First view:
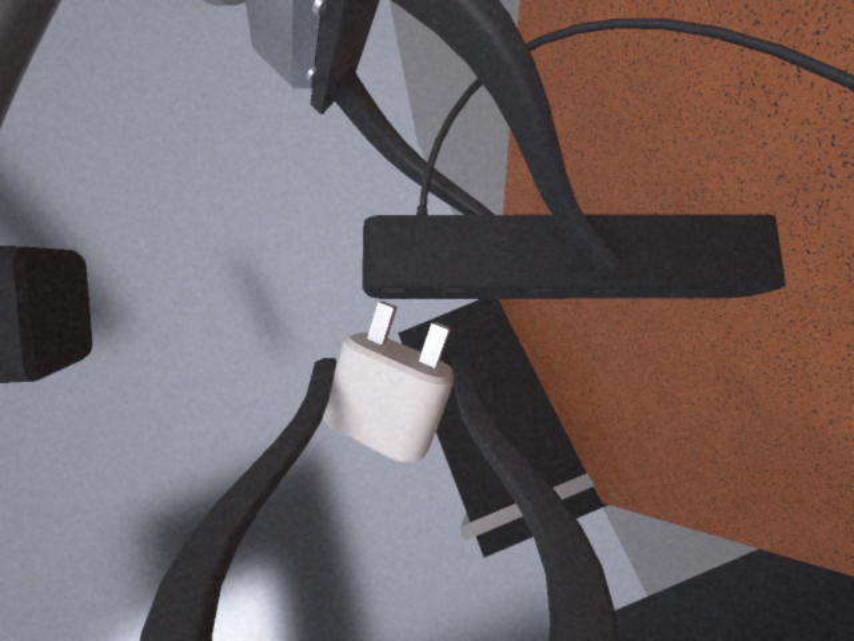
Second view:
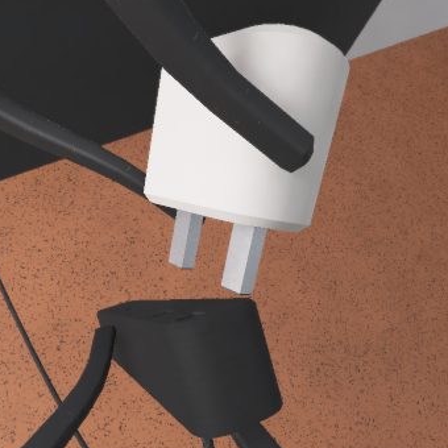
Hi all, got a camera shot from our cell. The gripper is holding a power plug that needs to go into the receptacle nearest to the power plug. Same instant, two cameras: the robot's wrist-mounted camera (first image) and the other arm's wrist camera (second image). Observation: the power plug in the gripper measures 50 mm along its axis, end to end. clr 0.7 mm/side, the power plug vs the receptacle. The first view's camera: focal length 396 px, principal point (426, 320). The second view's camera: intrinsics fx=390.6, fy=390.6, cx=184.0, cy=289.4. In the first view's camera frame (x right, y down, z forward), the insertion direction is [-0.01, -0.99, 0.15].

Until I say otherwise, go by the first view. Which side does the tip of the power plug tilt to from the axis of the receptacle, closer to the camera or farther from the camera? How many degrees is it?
closer, 22 degrees
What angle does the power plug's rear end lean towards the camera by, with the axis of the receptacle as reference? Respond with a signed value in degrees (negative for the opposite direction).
-22
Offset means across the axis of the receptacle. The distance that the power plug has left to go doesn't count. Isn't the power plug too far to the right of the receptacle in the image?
No
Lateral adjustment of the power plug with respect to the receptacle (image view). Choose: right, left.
Right
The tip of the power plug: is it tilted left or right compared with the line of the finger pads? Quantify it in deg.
right, 20 degrees
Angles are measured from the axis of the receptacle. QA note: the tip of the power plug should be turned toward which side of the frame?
Left
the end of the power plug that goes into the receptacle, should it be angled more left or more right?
left
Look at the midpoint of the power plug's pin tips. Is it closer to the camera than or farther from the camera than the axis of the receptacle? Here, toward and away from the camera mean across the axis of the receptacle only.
farther
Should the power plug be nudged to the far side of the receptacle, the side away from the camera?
No
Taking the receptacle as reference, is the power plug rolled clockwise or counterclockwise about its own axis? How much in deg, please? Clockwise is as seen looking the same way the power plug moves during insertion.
counterclockwise, 16 degrees
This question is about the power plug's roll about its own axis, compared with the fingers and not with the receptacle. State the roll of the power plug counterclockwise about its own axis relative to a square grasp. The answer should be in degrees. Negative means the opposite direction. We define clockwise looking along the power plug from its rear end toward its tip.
20
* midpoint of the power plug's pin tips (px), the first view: (414, 314)
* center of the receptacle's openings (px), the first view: (422, 290)
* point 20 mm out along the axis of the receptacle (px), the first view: (422, 348)
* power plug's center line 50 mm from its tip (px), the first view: (375, 433)
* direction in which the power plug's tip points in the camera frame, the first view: [0.31, -0.93, -0.20]
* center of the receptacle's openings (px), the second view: (172, 314)
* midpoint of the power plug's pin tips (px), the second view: (205, 278)
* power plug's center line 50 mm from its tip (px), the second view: (249, 57)
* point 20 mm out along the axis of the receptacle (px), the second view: (150, 236)
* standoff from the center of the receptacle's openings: 6.5 mm
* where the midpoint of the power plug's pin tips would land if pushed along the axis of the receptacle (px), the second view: (212, 303)
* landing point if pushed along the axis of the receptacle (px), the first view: (414, 296)
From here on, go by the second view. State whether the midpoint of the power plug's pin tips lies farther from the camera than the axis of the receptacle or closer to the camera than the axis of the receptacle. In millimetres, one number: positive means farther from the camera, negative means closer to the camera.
0.5
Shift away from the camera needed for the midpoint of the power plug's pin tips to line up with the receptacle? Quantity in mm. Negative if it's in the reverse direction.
-0.5
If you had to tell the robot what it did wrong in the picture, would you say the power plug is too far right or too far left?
I'd say it's too far right.
